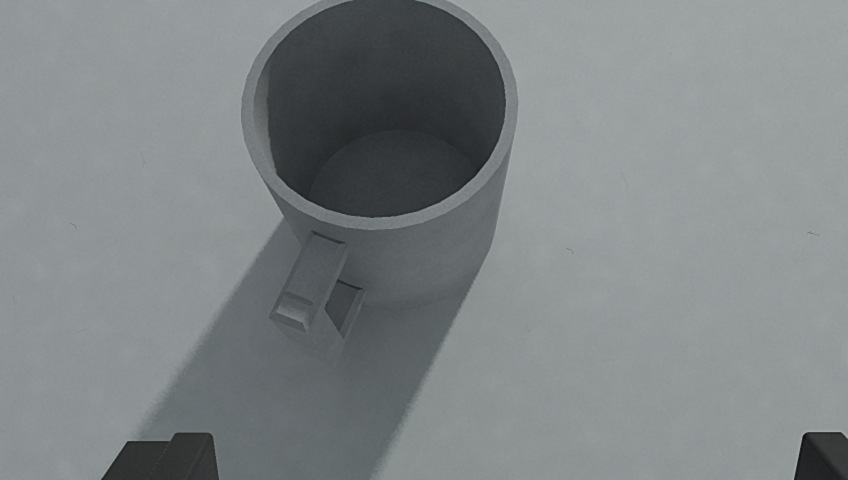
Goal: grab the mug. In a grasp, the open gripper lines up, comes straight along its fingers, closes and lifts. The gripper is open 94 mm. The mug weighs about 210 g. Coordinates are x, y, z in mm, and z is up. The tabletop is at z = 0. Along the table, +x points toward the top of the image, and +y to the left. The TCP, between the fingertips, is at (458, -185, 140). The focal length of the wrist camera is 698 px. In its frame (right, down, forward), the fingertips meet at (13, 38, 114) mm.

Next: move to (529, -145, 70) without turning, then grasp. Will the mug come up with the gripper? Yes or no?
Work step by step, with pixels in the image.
Open fingertips: (178, 225) and (497, 223)
Their height above the table: 70 mm
Way in: clear.
The fingers overlap it by 18 mm from their tips.
Width at the pads: 22 mm
Once gripped, the pads press on it head-on.
Weight: about 210 g
Center of mass: (384, 189)
The pads can hold that.
Answer: Yes

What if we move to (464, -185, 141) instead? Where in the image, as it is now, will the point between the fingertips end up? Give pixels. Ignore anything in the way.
(502, 434)

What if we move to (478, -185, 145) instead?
(501, 342)

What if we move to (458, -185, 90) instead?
(485, 477)
